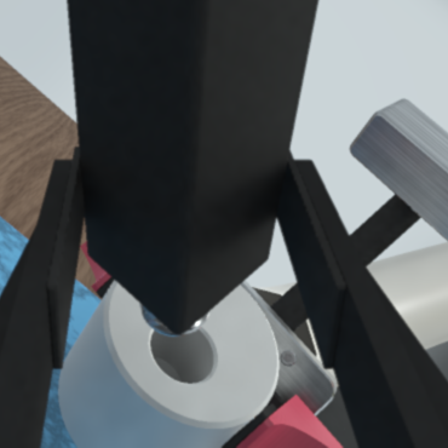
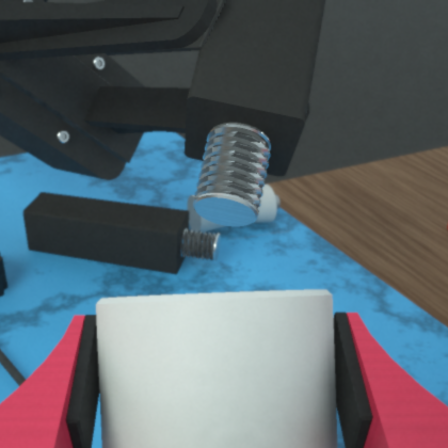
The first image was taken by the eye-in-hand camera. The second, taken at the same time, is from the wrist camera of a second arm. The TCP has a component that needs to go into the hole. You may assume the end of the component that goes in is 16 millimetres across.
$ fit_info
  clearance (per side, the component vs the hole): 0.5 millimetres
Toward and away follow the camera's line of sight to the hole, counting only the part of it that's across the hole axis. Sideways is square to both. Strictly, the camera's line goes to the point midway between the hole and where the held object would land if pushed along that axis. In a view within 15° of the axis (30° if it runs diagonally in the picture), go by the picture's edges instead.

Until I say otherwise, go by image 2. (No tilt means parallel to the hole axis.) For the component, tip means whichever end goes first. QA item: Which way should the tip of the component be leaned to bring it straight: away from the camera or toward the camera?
The tip should be leaned 18° away from the camera.
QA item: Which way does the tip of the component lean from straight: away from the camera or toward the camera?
The tip leans 18° toward the camera.
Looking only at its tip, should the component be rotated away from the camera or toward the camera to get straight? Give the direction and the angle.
Away from the camera, 18°
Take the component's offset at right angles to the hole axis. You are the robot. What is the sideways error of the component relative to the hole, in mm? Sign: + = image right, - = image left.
+5 mm
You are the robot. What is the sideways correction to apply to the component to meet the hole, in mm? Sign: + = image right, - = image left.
-5 mm
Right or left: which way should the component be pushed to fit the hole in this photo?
It should be pushed to the left.
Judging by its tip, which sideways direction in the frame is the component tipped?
Left
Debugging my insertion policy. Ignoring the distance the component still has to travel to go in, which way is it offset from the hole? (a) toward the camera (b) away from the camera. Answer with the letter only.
b
